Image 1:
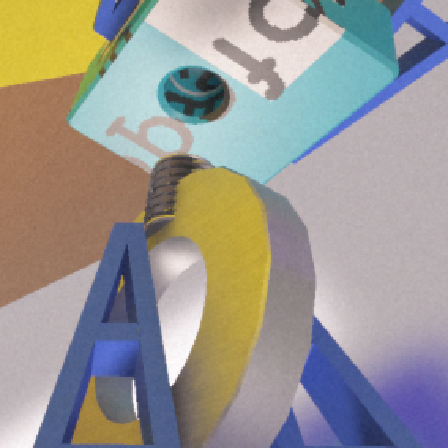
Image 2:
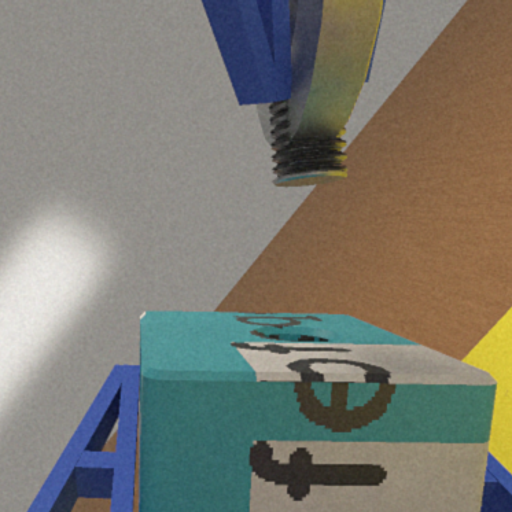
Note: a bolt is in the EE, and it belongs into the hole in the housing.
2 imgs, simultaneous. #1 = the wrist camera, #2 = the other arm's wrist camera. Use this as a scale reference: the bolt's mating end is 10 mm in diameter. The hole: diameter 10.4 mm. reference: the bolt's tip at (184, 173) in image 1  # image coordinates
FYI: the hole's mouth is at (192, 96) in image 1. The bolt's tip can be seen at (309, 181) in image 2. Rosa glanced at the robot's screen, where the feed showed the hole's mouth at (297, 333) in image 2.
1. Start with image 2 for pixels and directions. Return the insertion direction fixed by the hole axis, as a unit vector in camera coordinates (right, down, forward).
[-0.02, 0.98, 0.18]

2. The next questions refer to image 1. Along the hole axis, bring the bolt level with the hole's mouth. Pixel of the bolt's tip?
(201, 89)

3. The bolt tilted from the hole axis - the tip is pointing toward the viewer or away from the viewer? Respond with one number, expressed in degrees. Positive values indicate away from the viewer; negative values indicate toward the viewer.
-6

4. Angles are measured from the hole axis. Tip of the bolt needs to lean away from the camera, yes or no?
Yes

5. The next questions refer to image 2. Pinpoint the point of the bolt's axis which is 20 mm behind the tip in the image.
(302, 24)

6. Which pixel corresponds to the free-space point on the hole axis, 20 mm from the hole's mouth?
(306, 190)

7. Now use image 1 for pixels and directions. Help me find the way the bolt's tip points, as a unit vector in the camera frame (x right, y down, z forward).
[0.21, -0.77, 0.61]

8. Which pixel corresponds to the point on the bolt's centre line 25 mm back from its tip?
(166, 326)

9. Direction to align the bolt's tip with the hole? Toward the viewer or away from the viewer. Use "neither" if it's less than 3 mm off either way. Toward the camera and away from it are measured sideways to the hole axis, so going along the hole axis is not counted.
neither

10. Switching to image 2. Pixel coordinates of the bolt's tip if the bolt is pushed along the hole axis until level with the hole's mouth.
(298, 336)

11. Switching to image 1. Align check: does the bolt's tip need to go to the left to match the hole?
Yes

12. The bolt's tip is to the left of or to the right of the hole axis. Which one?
Right

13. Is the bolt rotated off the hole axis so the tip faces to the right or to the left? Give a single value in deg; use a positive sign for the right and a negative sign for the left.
-3

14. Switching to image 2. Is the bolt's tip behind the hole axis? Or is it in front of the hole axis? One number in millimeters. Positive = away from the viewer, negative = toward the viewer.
-2.1

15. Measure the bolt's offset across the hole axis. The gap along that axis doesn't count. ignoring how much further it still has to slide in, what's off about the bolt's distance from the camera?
it's too close
